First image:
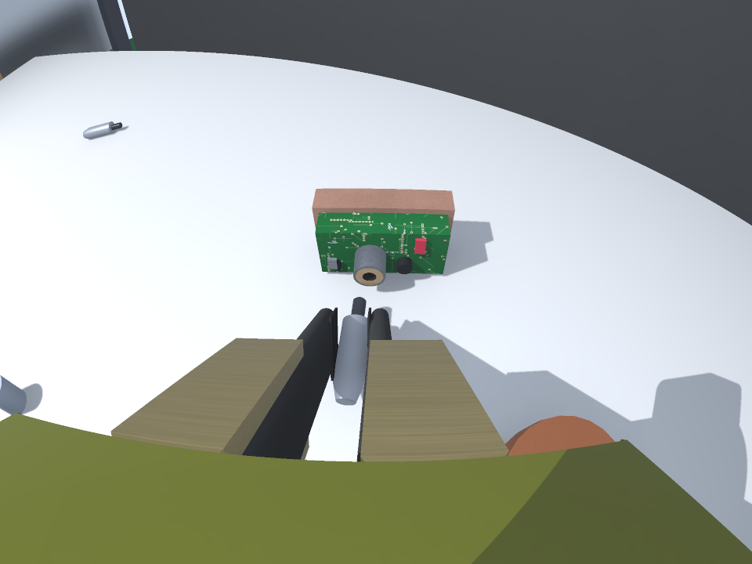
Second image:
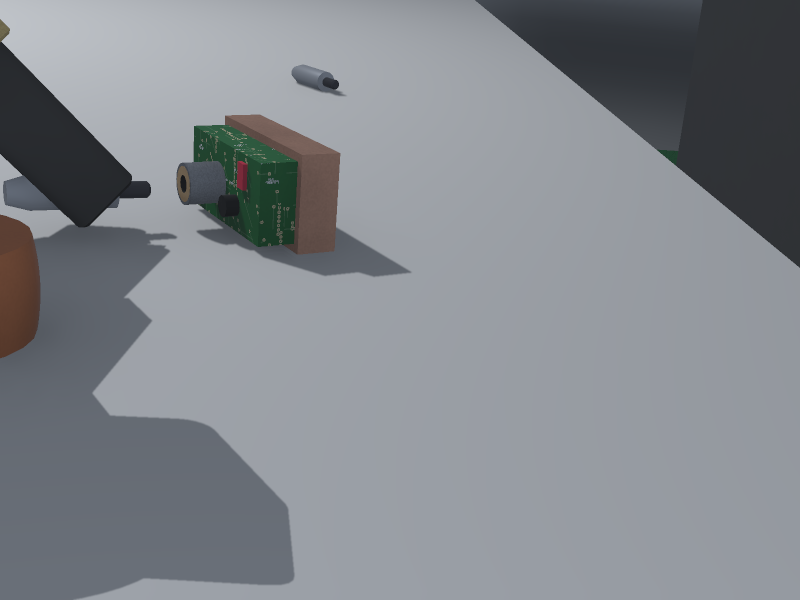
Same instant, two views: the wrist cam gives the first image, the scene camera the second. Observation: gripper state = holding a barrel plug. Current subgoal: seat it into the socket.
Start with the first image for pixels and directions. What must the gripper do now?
Swing the barrel plug's back end 4° right, pivoting on its tip. Move the barrel plug 3 mm right and 2 mm toward the camera. Then slide it straight in.
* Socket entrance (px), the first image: (369, 276)
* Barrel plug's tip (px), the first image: (360, 299)
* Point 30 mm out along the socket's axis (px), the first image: (366, 339)
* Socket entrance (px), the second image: (183, 183)
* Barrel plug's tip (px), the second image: (149, 189)
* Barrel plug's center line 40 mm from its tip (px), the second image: (21, 192)
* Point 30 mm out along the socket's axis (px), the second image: (91, 189)
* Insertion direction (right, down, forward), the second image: [0.86, -0.11, 0.50]
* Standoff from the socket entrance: 10 mm
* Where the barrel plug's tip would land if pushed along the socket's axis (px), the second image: (179, 187)
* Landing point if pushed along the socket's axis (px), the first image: (361, 279)
